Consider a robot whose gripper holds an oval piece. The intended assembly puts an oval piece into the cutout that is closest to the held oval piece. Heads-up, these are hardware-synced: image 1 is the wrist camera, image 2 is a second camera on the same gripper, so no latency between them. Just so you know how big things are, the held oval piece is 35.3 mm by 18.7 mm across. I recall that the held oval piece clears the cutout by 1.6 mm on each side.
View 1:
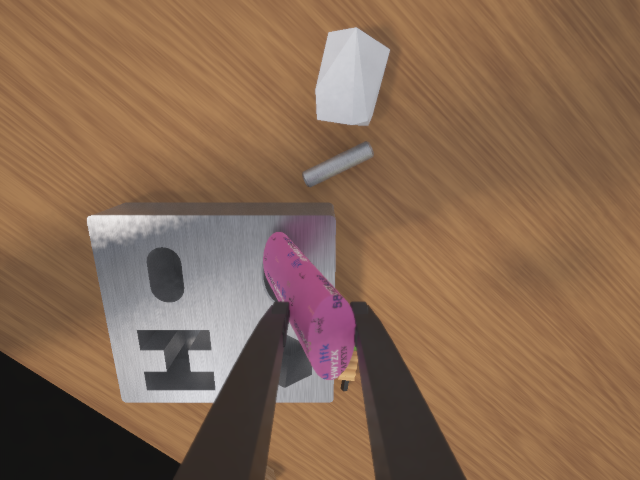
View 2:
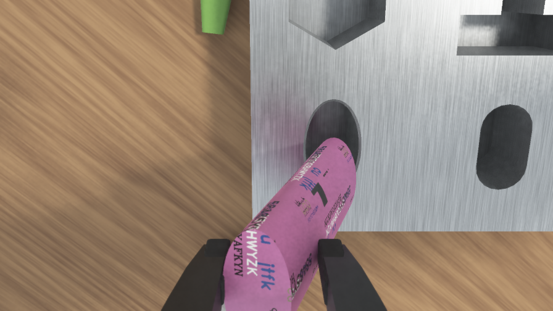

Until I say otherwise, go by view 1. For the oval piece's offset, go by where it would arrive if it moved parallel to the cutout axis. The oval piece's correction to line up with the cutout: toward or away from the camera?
Away

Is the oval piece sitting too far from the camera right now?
No

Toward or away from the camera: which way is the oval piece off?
Toward the camera

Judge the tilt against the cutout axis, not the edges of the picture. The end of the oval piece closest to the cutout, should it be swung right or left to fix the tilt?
It should be swung right.

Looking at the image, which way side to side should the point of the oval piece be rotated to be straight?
Right

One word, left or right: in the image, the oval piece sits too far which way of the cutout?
left

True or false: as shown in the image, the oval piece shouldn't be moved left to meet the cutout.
True

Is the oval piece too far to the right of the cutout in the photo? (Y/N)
N

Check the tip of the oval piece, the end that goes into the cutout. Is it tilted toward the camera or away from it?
Away from it
